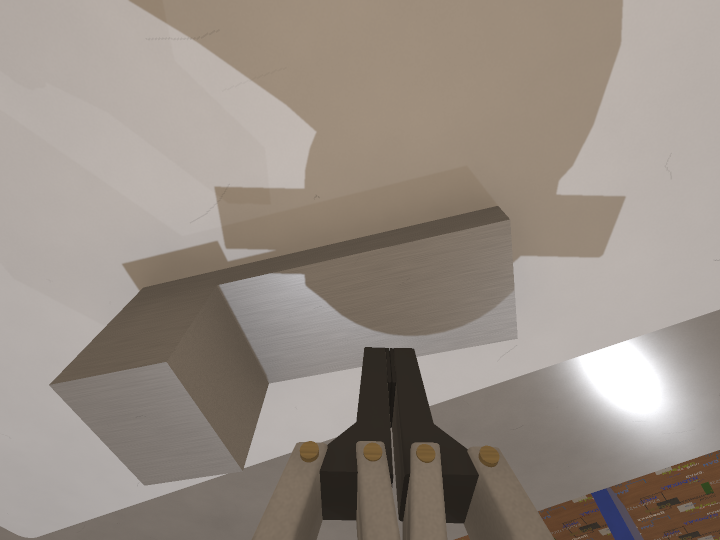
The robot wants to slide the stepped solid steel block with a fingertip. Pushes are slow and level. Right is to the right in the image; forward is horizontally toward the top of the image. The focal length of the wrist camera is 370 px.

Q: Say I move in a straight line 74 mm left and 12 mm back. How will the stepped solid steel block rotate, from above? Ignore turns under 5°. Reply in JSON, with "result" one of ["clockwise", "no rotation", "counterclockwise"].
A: {"result": "no rotation"}
